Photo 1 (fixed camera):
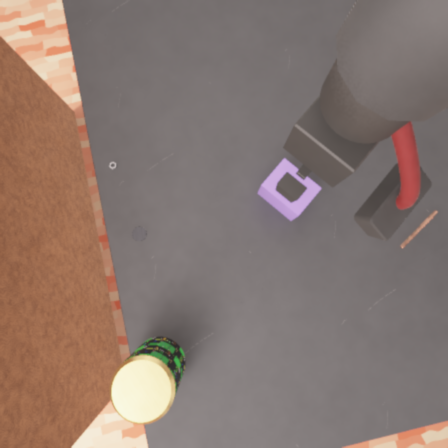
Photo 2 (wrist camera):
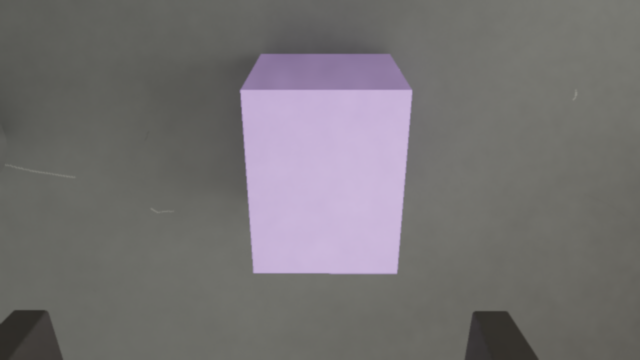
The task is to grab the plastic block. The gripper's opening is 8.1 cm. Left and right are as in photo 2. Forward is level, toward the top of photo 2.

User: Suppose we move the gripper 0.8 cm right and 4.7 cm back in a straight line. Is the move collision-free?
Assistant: Yes.
